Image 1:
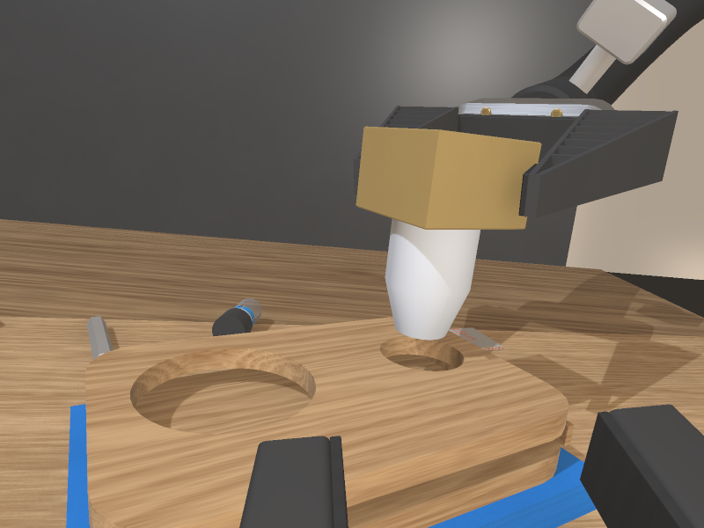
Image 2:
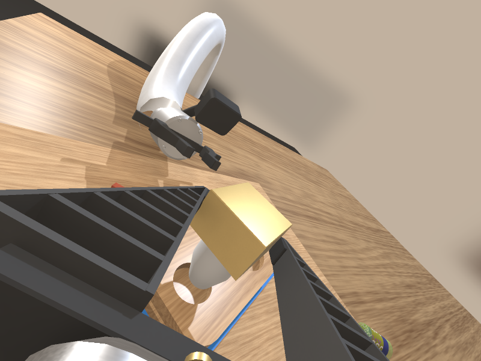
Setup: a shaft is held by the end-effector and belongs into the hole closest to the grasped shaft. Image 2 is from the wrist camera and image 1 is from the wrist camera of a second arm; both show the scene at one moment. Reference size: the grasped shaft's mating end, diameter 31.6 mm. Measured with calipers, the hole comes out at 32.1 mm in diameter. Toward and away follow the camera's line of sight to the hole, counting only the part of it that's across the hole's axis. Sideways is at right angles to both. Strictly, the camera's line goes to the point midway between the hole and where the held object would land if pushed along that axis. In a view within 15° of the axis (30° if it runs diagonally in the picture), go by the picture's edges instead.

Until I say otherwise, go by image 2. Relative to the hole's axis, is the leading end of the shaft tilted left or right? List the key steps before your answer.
Leading end at (201, 276)
50 mm back along its center line: (236, 232)
If it were straight, that would be at (238, 234)
The difference has a component of 2.7 px left
At about 1.57 px/mm, that's 2.7 / 1.57 = 1.7 mm
Its rear end leans asin(1.7 / 50) = 2° that way, so its leading end points right
=> Right
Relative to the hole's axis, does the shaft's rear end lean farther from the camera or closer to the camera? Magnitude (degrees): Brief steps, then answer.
Leading end at (201, 276)
50 mm back along its center line: (236, 232)
If it were straight, that would be at (238, 234)
The difference has a component of 0.3 px farther from the camera
At about 0.92 px/mm, that's 0.3 / 0.92 = 0.3 mm
Its rear end leans asin(0.3 / 50) = 0° that way
=> 0°
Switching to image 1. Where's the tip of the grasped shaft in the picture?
(420, 329)
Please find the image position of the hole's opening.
(421, 352)
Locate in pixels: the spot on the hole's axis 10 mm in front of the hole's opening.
(424, 328)
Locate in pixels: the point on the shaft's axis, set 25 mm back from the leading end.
(429, 266)
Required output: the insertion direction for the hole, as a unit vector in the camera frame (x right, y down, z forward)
[-0.08, 0.97, 0.23]
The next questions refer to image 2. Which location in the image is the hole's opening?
(193, 281)
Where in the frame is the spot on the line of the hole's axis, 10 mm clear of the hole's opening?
(199, 274)
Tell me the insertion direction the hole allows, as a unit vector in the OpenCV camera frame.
[-0.55, 0.73, 0.41]
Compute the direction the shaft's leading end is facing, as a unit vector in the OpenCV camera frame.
[-0.53, 0.75, 0.40]
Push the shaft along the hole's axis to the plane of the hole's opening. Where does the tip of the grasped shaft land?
(195, 282)
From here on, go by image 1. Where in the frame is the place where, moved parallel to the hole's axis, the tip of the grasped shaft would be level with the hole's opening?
(417, 351)
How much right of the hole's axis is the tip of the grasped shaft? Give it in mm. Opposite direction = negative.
-1.5
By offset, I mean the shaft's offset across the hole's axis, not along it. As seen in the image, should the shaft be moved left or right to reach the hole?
Right
